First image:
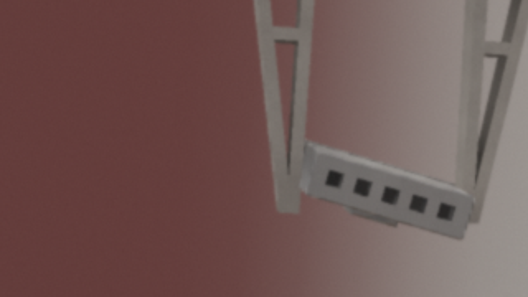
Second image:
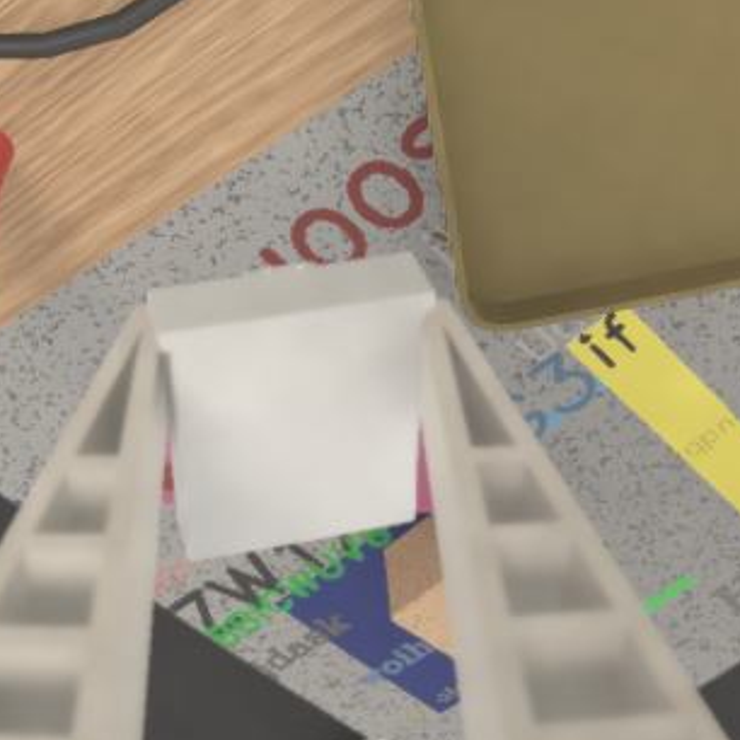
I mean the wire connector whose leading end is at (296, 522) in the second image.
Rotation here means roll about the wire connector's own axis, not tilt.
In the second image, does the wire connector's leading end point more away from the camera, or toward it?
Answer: away
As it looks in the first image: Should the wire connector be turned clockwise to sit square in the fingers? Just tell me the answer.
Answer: no
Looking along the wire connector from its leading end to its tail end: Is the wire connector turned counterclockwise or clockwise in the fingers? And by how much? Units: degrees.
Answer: clockwise, 13 degrees
